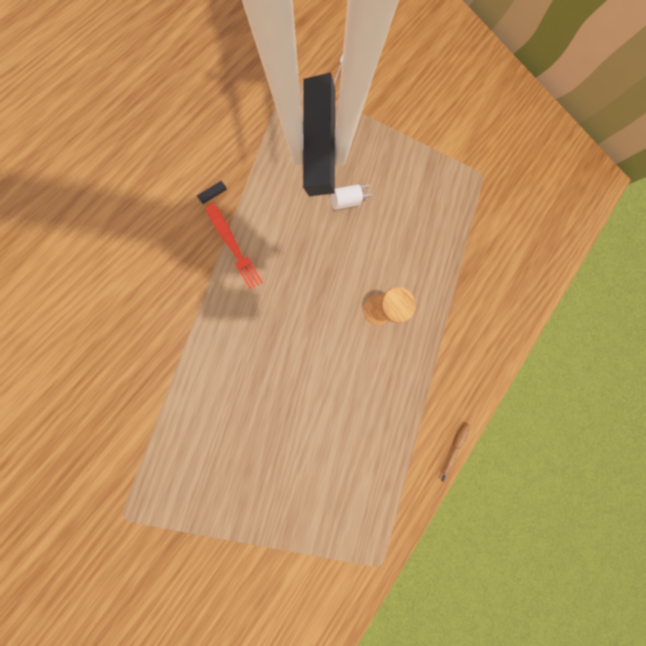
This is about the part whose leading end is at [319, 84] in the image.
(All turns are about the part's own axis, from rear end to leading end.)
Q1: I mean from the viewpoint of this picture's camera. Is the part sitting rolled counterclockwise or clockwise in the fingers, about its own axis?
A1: Counterclockwise
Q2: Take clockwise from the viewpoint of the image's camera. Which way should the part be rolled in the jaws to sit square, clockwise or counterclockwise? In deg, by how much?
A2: Clockwise, 15.5°
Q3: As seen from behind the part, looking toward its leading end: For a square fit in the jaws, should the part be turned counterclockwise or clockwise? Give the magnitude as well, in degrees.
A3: Clockwise, 15.5°
